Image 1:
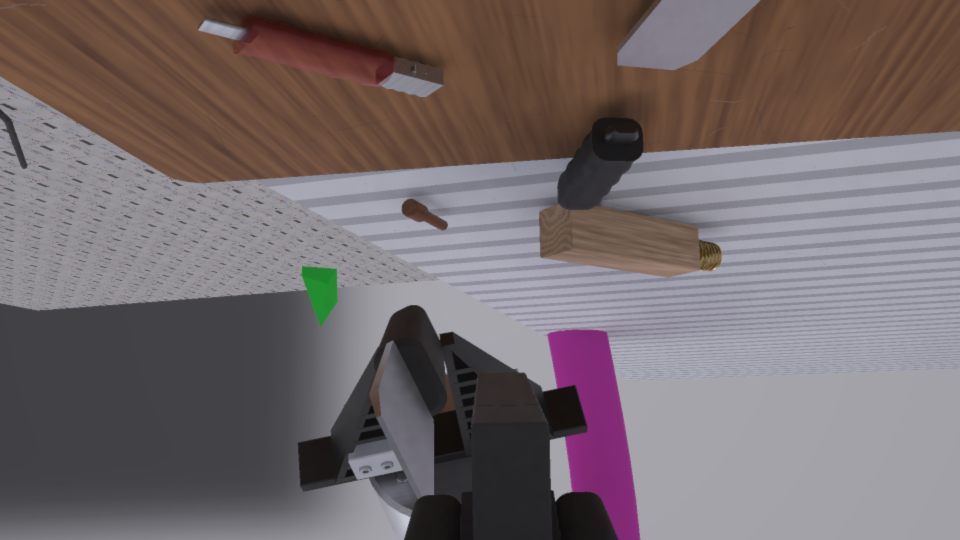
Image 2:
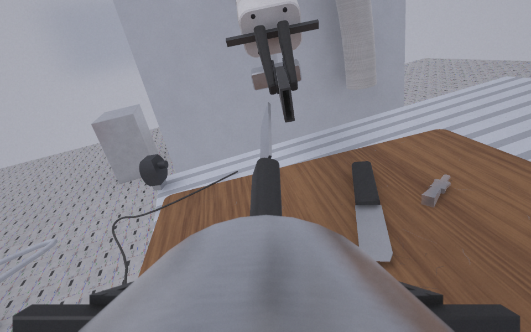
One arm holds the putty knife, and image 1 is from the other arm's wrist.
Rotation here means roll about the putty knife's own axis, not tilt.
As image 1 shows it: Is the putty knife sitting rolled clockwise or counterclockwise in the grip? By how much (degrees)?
14.9 deg counterclockwise

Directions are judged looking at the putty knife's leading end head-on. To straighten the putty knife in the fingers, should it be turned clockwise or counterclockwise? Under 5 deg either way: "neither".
clockwise
